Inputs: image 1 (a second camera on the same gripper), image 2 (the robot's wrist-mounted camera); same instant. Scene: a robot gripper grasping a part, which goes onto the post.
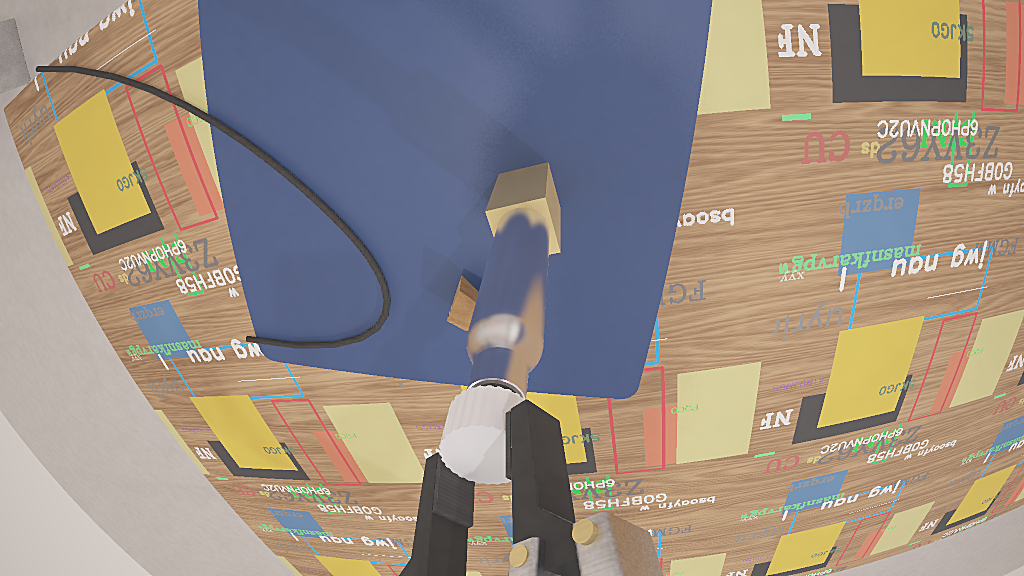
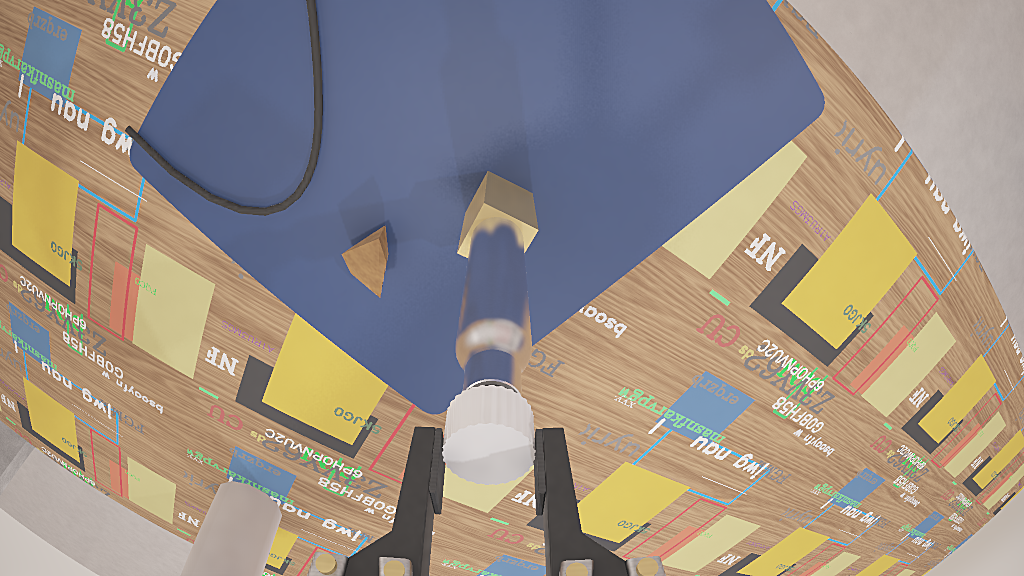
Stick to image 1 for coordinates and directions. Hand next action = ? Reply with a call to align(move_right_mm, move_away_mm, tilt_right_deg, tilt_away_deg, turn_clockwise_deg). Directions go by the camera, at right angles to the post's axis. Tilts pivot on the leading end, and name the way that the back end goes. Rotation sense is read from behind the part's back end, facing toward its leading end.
align(0.2, -0.4, 0, 0, 0)
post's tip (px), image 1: (495, 401)
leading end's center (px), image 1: (491, 417)
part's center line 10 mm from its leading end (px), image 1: (487, 444)
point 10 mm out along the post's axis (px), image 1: (490, 427)
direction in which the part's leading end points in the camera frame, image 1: [0.09, -0.53, 0.84]
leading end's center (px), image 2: (489, 417)
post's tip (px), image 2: (491, 403)
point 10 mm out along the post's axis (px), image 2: (491, 427)
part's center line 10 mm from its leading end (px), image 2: (489, 443)
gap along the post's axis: 5.9 mm
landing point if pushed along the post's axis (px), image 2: (490, 403)
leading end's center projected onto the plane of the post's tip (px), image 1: (494, 402)
